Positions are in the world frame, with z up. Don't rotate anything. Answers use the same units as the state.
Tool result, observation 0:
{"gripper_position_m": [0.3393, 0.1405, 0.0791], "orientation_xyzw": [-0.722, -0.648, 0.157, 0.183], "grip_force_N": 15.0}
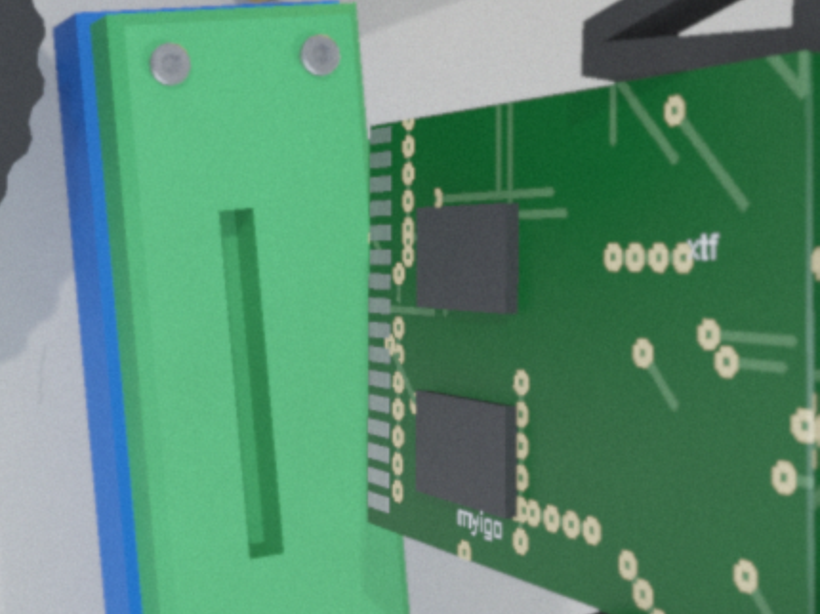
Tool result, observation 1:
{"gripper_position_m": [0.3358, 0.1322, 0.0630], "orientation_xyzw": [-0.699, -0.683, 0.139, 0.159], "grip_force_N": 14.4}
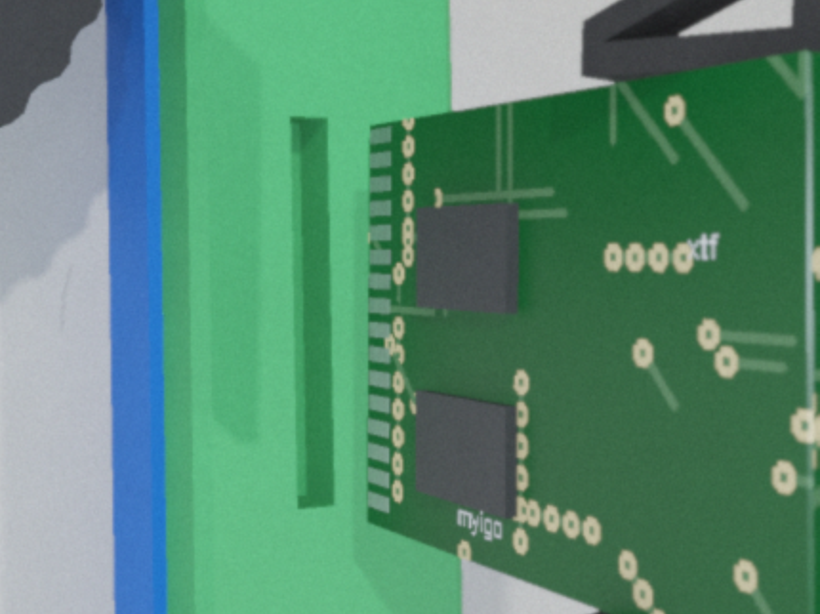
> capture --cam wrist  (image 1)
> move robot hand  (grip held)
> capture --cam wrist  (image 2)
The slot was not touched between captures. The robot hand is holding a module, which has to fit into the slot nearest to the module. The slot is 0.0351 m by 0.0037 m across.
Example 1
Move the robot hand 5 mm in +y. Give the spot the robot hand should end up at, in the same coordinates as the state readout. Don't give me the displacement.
[0.3358, 0.1372, 0.0630]
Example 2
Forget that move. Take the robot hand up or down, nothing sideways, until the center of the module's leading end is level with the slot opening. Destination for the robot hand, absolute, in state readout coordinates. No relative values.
[0.3358, 0.1322, 0.0528]
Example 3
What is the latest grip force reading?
14.4 N
